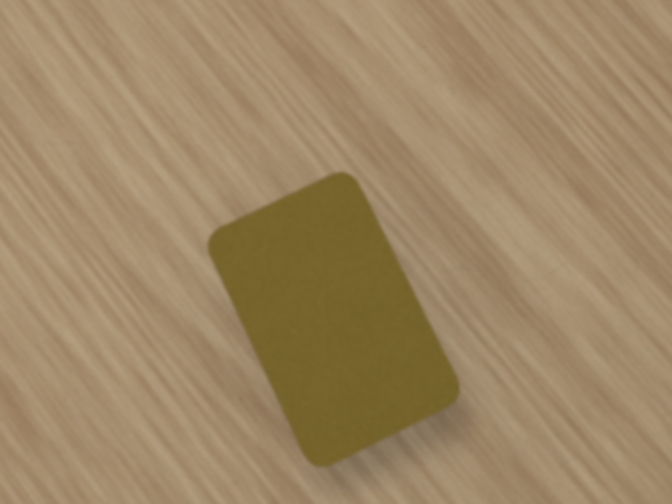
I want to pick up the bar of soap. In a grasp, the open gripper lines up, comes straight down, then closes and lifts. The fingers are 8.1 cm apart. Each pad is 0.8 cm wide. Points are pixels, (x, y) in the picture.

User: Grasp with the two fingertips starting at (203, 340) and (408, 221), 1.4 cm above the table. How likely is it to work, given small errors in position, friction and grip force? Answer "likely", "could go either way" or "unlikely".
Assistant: likely
